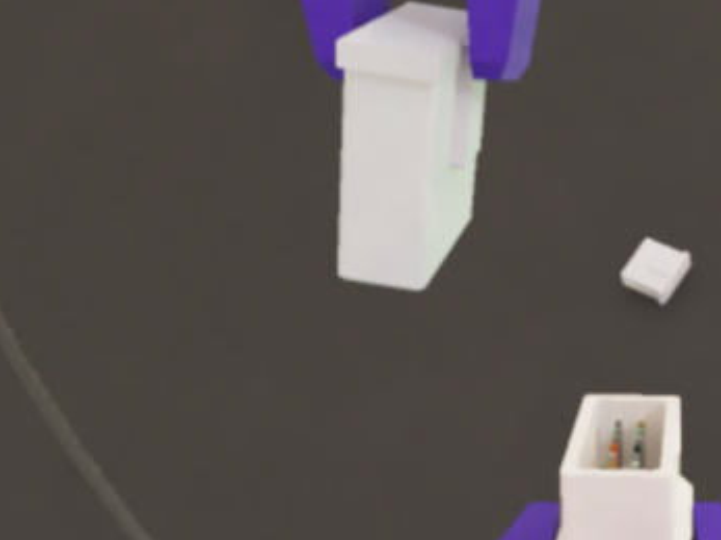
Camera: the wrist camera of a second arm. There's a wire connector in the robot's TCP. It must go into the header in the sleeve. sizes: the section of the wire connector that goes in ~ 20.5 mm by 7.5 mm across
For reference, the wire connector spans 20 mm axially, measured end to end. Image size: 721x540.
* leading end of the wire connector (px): [409, 246]
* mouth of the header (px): [625, 431]
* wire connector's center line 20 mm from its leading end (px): [423, 27]
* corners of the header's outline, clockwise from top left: [596, 398], [667, 400], [660, 471], [575, 469]
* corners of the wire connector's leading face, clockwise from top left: [398, 207], [471, 219], [422, 293], [335, 278]
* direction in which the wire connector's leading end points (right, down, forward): [-0.14, 0.88, 0.44]
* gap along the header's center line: 20 mm
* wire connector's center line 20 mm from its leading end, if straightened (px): [395, 21]
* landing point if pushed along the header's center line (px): [421, 445]
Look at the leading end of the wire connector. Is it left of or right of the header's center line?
left
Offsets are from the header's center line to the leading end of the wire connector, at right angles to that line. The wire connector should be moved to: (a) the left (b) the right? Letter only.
b
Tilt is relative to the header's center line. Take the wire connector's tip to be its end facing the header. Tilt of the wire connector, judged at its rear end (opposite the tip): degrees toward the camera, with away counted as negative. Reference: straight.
10°
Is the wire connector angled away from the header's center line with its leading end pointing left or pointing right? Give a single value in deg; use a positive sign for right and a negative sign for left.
-8
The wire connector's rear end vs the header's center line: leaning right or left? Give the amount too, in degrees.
right, 8 degrees
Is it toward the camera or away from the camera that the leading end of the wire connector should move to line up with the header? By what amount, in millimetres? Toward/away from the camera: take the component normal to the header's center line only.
away, 2 mm
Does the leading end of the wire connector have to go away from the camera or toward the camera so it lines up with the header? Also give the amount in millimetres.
away, 2 mm
